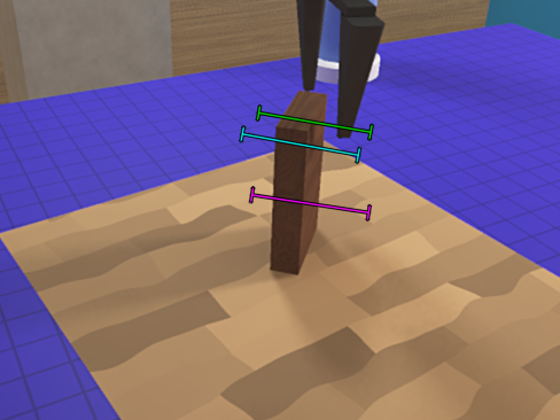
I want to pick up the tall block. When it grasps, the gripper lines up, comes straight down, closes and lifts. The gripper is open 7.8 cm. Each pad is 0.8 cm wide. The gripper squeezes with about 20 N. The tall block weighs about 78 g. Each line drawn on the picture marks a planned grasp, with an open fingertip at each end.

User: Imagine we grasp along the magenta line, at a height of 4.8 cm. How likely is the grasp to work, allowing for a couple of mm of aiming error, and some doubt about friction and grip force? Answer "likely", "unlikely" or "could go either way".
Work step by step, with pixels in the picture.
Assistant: Open fingertips: (251, 194) and (368, 212)
Way in: clear.
The fingers overlap it by 5.9 cm from their tips.
Width at the pads: 2.4 cm
Once gripped, the pads press on it head-on.
Weight: about 78 g
Center of mass: (298, 182), 1.5 cm horizontally from the middle of where it's gripped
The pads can hold that.
Answer: likely
